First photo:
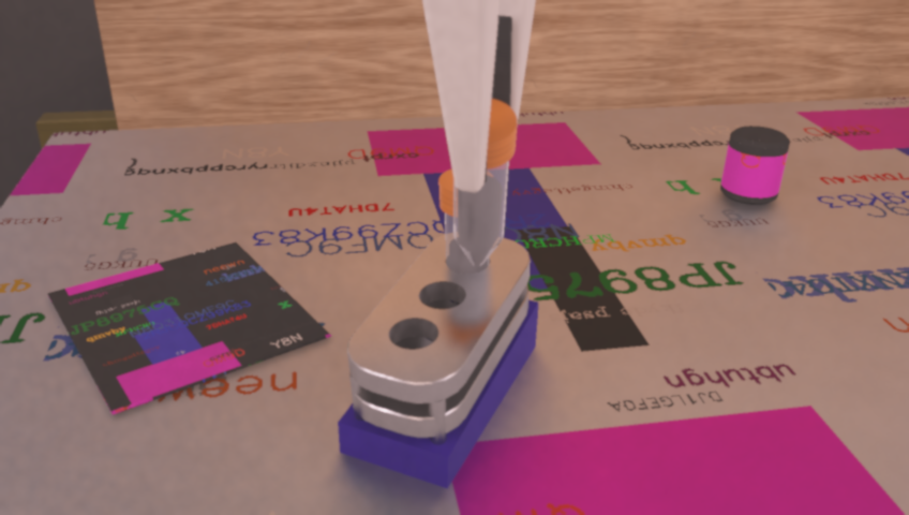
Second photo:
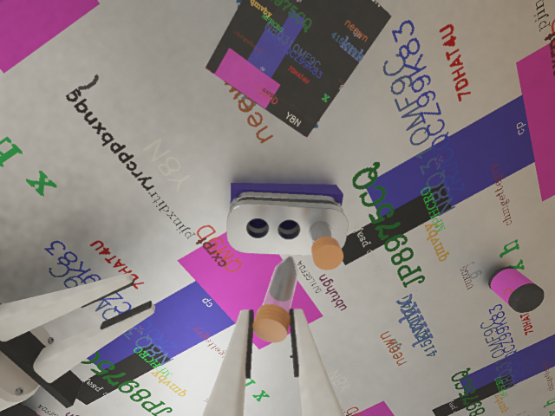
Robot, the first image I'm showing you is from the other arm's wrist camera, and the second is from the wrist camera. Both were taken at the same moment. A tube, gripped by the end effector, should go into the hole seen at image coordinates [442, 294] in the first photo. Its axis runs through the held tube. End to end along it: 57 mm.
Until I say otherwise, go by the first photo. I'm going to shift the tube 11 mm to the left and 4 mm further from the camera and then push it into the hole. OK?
No. Tilt the tube's tail end 16 deg further from the camera, pivoting on its leading end. Then make that move, and slide it straight in.
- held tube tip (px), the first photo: (477, 261)
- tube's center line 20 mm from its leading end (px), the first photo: (479, 217)
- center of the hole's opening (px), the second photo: (289, 229)
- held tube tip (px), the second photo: (290, 257)
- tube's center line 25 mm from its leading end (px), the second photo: (282, 285)
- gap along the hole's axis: 15 mm
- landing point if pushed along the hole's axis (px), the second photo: (289, 245)
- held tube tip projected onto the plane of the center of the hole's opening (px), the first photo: (477, 301)

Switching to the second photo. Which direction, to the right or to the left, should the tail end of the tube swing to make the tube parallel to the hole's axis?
right

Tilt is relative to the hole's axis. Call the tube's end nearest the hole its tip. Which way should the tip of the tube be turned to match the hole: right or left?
Left
